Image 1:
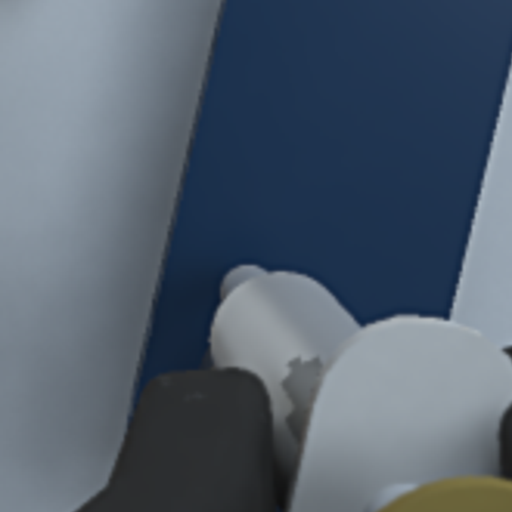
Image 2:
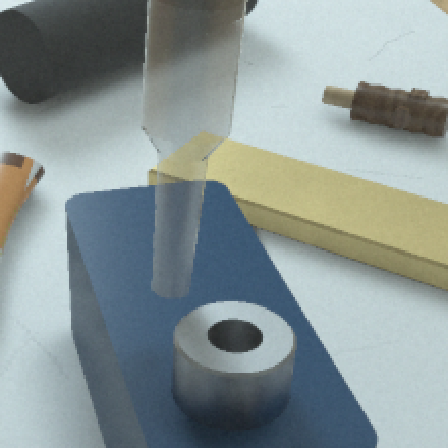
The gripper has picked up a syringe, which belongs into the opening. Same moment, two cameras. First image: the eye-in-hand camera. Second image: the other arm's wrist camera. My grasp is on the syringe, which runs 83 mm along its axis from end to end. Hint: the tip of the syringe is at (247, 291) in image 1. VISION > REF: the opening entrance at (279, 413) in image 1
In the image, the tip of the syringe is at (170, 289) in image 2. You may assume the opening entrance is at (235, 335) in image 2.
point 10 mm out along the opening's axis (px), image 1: (283, 449)
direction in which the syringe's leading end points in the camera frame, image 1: [-0.25, -0.05, 0.97]
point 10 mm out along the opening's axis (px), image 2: (241, 264)
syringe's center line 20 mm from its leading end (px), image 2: (184, 134)
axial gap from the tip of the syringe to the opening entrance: 0.4 mm
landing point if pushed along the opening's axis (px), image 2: (170, 291)
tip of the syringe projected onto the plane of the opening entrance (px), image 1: (247, 290)

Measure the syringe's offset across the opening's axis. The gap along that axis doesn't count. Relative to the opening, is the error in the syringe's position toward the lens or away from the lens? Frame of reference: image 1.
Toward the lens

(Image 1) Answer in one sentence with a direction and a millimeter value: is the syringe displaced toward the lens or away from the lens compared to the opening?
It is displaced 11.4 mm toward the lens.

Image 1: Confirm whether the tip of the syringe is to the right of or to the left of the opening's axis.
left

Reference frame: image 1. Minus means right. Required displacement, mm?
-1.8 mm

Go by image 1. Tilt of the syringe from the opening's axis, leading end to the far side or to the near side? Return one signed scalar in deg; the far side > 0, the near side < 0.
3

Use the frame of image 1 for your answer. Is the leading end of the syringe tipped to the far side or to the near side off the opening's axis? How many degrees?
3° to the far side

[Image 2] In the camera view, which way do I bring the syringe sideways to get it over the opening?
To the right

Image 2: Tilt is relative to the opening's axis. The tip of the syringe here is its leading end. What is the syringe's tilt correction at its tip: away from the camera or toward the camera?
The tip needs 6° away from the camera.
